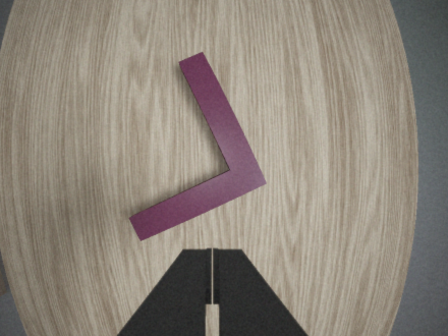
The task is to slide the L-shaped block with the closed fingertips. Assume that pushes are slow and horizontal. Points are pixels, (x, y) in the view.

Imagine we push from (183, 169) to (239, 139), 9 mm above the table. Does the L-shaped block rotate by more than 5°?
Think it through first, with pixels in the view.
In the view, it goes mostly right.
The center of mass is at (205, 158).
The push's line passes through the center of mass.
Pushing right, through the center of mass, slides it with almost no turn.
Answer: No
